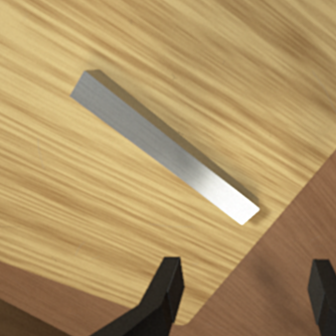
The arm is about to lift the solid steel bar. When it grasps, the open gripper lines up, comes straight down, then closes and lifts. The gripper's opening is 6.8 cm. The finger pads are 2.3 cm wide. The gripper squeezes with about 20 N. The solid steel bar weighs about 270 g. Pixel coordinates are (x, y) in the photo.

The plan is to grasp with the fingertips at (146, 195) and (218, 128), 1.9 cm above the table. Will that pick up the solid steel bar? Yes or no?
No
